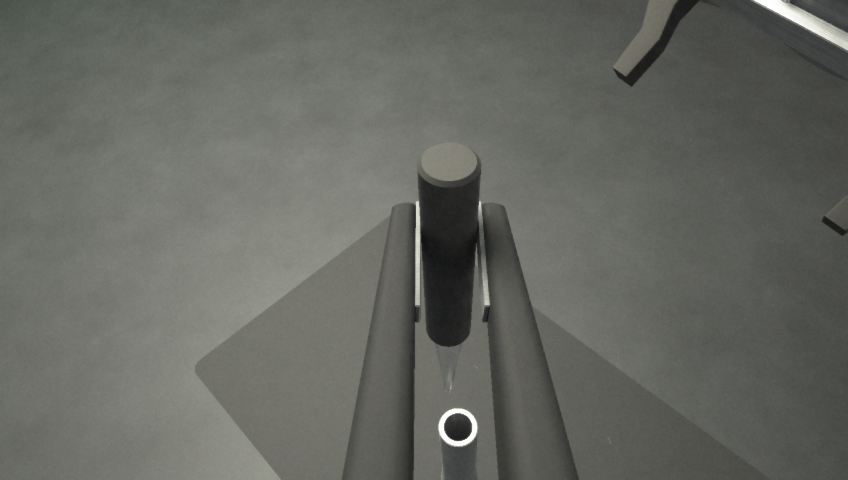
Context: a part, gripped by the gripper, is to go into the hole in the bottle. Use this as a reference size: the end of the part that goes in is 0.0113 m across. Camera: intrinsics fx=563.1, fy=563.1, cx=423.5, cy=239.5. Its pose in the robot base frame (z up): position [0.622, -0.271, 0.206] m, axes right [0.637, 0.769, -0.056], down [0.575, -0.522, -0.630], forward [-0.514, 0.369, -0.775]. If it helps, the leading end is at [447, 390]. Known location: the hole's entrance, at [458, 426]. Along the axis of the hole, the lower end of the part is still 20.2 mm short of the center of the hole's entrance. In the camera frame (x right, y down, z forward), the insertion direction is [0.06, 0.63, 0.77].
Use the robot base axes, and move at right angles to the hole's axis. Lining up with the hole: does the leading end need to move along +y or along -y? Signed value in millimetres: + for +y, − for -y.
-2

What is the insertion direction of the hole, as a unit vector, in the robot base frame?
[0.00, 0.00, -1.00]

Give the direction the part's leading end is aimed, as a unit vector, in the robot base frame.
[-0.02, -0.02, -1.00]

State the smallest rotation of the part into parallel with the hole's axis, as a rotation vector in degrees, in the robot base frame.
[1, -1, 0]

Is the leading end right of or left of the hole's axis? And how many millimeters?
Left, 3 mm

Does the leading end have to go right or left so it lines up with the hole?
Right

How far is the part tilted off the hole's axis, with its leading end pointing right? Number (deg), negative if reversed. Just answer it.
-1

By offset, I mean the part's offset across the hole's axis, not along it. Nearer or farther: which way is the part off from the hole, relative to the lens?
Farther

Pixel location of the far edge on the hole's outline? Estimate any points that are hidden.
[457, 412]

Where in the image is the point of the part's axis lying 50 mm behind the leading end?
[448, 323]

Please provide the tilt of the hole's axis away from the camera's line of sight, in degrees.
21 degrees

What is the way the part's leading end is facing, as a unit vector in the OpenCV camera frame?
[0.03, 0.63, 0.78]

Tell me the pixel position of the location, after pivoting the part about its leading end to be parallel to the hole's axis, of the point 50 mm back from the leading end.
[444, 323]

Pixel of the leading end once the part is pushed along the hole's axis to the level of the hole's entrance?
[449, 410]
